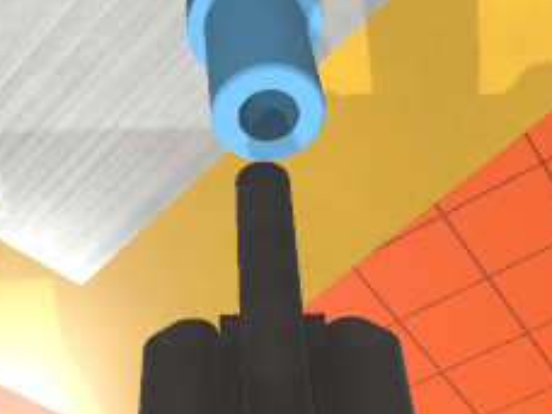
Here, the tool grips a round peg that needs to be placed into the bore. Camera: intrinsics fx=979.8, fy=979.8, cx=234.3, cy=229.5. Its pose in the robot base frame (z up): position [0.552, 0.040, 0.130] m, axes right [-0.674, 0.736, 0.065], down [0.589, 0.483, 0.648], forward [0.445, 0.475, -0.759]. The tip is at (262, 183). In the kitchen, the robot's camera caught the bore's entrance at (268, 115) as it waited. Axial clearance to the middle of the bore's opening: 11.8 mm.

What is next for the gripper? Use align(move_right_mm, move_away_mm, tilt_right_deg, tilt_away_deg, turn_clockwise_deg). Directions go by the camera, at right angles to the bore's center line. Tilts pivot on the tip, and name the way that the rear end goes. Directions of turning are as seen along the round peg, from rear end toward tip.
align(1.7, 0.4, 3, 0, 0)
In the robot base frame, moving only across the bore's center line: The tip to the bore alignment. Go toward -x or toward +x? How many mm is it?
-x, 1 mm
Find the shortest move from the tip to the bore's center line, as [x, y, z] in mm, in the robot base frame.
[-1.1, 1.3, 0.0]
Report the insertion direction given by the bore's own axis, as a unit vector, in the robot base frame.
[0.00, 0.00, -1.00]
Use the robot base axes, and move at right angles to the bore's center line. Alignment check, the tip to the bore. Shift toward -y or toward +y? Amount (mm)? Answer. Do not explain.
+y, 1 mm
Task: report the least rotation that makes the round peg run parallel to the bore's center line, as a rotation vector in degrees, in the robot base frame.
[-2, -2, 0]
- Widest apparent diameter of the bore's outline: 62 px
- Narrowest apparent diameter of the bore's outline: 51 px
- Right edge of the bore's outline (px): (299, 111)
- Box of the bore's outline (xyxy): [238, 89, 299, 141]
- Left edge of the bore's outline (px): (238, 120)
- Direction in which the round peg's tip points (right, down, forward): [-0.02, -0.65, 0.76]
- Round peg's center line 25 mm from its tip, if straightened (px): (290, 377)
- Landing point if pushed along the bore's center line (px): (253, 115)
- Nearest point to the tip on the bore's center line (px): (279, 183)
